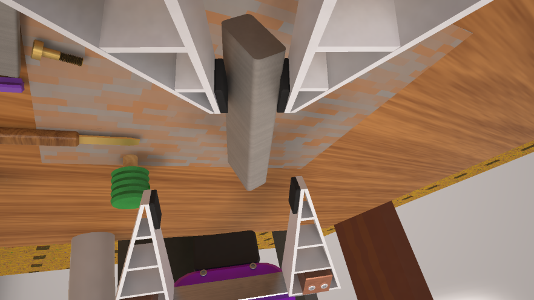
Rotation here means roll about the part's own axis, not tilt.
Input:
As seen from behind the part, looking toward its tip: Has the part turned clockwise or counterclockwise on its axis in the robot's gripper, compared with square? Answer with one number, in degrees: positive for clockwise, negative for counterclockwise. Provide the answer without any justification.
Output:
-31

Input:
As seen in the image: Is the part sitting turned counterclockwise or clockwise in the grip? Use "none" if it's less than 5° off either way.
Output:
Counterclockwise

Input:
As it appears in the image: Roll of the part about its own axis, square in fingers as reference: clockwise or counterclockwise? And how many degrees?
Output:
31° counterclockwise

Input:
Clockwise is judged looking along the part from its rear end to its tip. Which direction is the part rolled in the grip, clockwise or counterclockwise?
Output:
Counterclockwise
